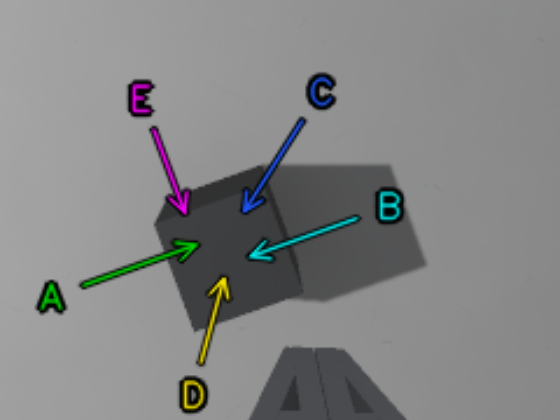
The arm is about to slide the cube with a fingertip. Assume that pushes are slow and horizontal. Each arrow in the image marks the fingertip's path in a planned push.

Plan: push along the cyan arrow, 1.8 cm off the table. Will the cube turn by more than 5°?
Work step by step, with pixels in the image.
The push goes from (357, 218) to (250, 256).
In the image, it goes mostly left.
The center of mass is at (230, 242).
The push's line passes below the center of mass.
Pushing left, below the center of mass, turns it clockwise.
Answer: Yes
